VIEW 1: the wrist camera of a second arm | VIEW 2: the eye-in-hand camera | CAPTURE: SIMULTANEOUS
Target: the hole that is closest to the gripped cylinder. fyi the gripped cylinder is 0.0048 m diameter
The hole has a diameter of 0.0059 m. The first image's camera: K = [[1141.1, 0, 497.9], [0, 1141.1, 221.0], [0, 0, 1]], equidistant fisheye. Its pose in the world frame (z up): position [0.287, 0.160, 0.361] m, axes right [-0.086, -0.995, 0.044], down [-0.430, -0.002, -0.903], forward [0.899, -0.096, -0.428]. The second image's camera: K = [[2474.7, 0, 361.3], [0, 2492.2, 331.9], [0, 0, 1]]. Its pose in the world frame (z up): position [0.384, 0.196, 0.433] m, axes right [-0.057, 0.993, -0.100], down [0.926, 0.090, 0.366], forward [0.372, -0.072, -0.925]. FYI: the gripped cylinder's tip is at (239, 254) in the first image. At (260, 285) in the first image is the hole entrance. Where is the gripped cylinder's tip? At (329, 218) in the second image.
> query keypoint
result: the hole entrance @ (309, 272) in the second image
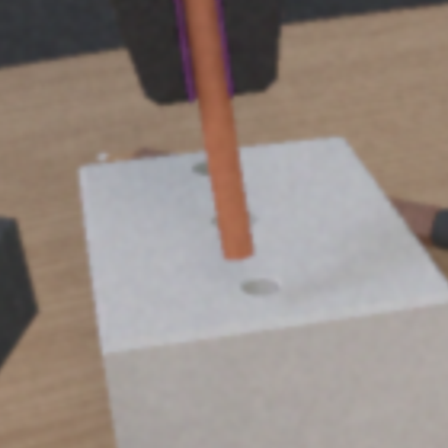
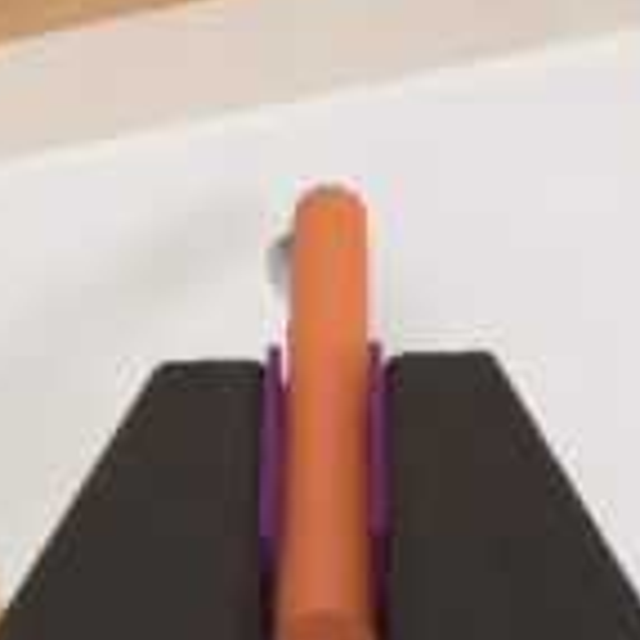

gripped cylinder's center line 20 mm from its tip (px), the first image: (218, 124)
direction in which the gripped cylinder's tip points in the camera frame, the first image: [0.08, 0.93, 0.35]
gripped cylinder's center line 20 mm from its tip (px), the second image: (328, 368)
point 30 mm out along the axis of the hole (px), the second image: (246, 454)
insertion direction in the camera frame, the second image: [0.10, -0.37, 0.93]
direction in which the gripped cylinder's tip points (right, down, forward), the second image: [-0.01, -0.46, 0.89]
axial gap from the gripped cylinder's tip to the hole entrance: 9.0 mm
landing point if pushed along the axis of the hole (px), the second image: (344, 175)
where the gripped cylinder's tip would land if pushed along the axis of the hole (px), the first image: (242, 307)
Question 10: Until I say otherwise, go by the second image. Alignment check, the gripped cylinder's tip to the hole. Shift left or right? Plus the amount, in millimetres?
0.2 mm left
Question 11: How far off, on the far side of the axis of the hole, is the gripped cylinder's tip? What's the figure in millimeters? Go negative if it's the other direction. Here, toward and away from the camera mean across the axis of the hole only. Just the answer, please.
-7.4
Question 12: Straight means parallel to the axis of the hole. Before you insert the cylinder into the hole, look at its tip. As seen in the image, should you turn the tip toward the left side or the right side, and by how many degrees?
The right side, 8 degrees
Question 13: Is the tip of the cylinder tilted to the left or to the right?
The tip is tilted to the left.
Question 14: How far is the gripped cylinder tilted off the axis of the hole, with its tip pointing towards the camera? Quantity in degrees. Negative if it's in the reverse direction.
4
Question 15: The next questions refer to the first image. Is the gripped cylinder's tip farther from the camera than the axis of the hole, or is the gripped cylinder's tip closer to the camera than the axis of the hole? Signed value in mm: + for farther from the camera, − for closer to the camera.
-6.8
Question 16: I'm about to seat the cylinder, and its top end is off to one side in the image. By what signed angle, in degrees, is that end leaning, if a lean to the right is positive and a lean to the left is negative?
-6°
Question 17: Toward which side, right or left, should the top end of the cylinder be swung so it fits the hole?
right
